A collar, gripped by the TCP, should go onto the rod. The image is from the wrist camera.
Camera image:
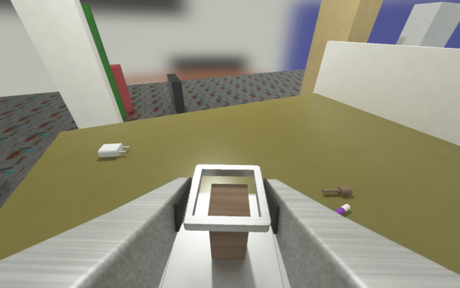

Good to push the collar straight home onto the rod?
Yes. It's lined up and straight, so slide it straight on.
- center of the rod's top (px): x=229, y=198
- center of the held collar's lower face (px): x=227, y=196
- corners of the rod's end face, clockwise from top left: x=211, y=183, x=247, y=184, x=250, y=216, x=207, y=216
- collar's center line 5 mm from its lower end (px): x=227, y=190
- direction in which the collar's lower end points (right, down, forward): [0.00, 0.84, 0.55]
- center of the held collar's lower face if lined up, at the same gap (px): x=229, y=196
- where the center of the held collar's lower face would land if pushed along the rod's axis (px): x=227, y=198
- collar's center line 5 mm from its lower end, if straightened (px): x=227, y=190
